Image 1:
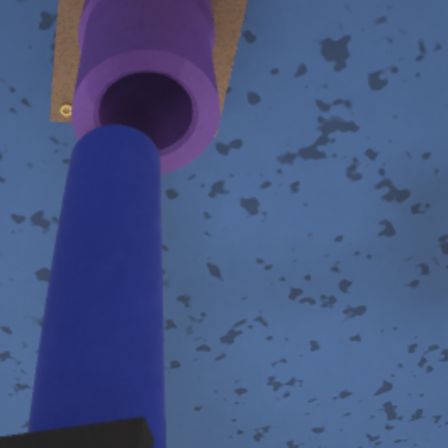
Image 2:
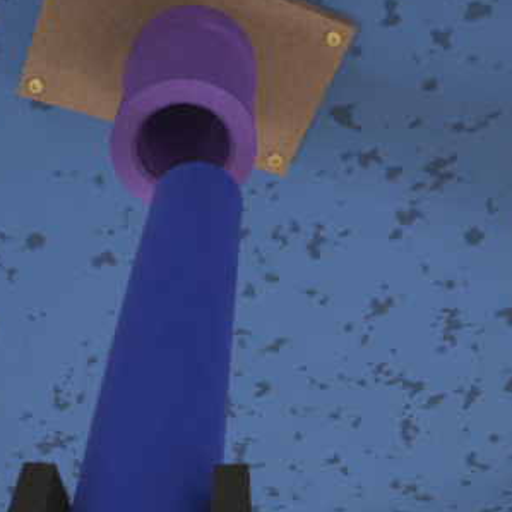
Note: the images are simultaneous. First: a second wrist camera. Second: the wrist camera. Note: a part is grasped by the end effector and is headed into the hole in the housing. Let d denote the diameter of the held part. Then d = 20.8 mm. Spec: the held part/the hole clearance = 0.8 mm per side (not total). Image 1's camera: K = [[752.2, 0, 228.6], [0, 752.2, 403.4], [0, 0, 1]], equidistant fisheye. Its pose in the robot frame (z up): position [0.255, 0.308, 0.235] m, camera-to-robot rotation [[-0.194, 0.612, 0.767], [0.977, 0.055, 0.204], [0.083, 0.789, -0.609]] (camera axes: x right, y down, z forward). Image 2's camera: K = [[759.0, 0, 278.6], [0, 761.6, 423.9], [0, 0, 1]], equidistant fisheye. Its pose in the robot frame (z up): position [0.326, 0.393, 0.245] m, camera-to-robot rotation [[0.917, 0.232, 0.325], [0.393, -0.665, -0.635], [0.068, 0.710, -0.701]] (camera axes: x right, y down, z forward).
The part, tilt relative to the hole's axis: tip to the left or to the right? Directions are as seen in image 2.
right
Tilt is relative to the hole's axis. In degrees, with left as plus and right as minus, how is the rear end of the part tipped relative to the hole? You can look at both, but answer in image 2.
+4°
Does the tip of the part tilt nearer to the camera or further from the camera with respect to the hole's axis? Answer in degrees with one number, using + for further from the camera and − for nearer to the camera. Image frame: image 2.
0
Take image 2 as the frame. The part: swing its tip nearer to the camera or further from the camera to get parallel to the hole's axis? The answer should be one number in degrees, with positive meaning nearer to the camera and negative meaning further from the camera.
0
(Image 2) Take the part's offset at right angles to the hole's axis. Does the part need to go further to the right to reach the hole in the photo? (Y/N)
N
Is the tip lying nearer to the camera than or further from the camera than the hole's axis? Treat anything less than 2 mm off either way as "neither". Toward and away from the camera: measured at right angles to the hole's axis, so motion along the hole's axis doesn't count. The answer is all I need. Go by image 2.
further
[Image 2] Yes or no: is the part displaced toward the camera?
No
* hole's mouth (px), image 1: (145, 115)
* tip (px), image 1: (115, 164)
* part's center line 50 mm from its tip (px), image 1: (104, 307)
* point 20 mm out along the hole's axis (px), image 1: (145, 161)
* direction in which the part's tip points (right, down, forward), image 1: [-0.08, -0.75, 0.66]
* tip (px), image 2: (197, 202)
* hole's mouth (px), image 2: (183, 148)
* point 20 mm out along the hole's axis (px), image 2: (179, 186)
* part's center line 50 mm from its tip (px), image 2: (173, 338)
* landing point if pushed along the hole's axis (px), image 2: (198, 177)
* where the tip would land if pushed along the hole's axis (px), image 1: (117, 135)
